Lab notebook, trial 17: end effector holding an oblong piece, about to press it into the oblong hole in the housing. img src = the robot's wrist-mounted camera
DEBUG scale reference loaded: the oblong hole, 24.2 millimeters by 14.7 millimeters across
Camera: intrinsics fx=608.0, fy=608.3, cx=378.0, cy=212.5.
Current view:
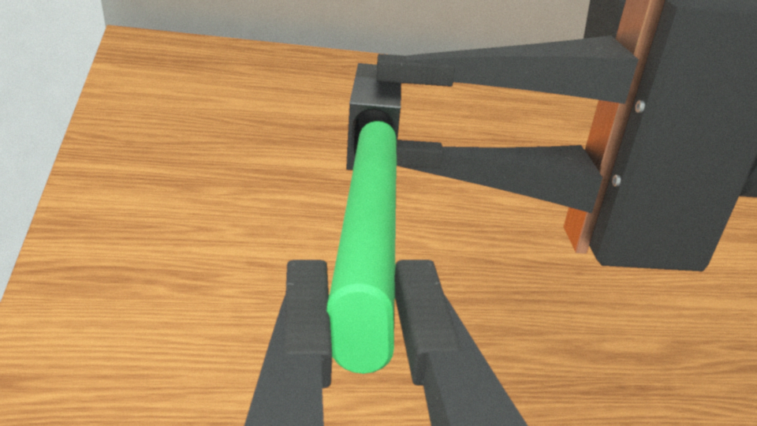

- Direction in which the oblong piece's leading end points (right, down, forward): [0.03, -0.43, 0.90]
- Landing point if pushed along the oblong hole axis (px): x=379, y=140
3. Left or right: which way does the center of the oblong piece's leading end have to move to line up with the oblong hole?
Left
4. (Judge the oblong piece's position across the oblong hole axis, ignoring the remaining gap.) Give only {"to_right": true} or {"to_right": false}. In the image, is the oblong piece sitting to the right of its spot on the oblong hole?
{"to_right": true}
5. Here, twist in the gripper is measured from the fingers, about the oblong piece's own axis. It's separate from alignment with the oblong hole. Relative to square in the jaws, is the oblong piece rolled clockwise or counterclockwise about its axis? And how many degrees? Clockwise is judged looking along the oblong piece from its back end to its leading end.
Counterclockwise, 6 degrees
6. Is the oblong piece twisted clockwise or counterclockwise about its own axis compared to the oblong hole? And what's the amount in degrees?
Counterclockwise, 6 degrees
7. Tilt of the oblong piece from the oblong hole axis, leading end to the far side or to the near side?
Far side
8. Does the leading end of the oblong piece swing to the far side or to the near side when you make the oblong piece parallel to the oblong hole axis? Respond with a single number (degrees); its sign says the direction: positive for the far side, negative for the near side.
-6
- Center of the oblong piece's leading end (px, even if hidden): x=378, y=150
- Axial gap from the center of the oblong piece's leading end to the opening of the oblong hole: 8.4 mm
